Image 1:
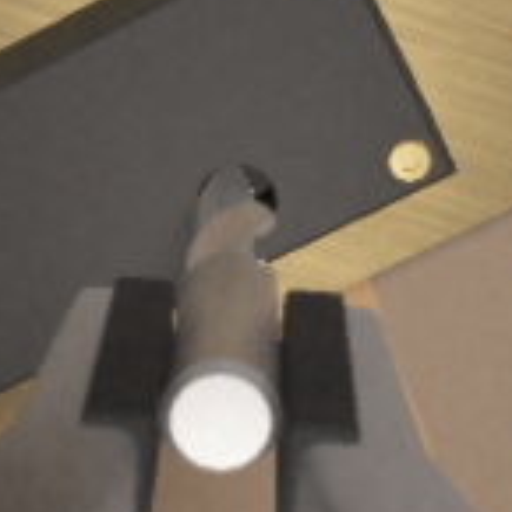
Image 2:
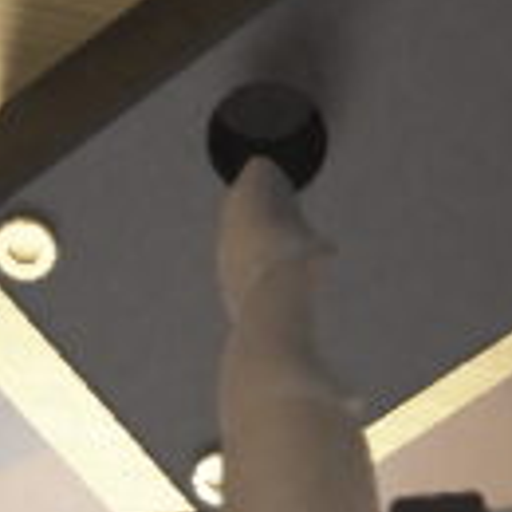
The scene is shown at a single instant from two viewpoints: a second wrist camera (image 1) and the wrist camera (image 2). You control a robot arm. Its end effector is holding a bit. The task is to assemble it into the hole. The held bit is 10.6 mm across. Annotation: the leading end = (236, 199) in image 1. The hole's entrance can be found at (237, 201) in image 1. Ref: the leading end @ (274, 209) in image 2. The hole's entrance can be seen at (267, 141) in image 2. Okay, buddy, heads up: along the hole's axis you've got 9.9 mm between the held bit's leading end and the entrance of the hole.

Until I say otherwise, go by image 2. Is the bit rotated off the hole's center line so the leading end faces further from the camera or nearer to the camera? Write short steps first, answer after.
If it were straight, the bit would be seen about 19° from end-on
It's seen about 22° from end-on
Its tail end leans 22 - 19 = 3° further from the camera, so its leading end points nearer to the camera
Answer: Nearer

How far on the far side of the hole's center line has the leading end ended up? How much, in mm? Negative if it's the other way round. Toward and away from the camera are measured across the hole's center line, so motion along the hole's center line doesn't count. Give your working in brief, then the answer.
Image 2: leading end at (274, 209), hole at (267, 141)
Image 1: leading end at (236, 199), hole at (237, 201)
Let g be the gap along the axis, d the offset away from image 2's camera, and s the offset to the right in image 2
s ≈ 0.2 mm
In image 2 it looks 6.1 mm out along the axis: 0.28 g + 0.96 d = 6.1
In image 1 it looks -0.4 mm out along the axis: 0.29 g - 0.96 d - 0.01 s = -0.4
Solving: g = 10.0 mm, d = 3.4 mm
Answer: 3.4
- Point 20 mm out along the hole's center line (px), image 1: (234, 245)
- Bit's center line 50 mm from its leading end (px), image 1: (228, 308)
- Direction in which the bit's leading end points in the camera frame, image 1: [-0.01, -0.27, 0.96]
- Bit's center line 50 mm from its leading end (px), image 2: (298, 492)
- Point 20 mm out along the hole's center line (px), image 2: (272, 209)
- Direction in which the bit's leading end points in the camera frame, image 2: [-0.11, -0.57, 0.81]
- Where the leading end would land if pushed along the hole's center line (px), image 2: (272, 176)
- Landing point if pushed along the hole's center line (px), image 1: (237, 179)
